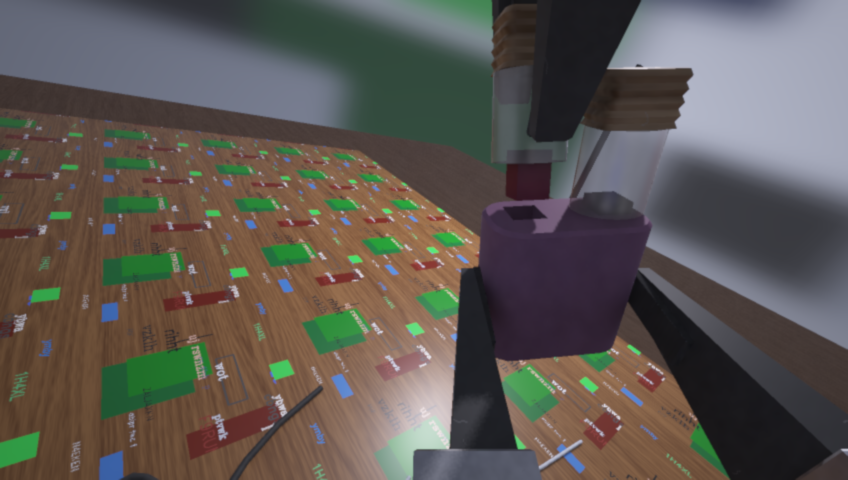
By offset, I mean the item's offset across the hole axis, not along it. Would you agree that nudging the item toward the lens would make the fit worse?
No
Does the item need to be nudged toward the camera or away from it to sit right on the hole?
Toward it
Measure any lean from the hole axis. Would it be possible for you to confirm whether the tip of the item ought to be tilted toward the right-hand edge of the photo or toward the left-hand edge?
It ought to be tilted toward the left-hand edge.
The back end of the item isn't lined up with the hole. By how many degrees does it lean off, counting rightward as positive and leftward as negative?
-5°
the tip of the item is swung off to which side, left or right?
right
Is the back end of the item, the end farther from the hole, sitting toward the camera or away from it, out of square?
Away from it
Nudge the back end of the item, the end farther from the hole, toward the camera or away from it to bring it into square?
Toward the camera
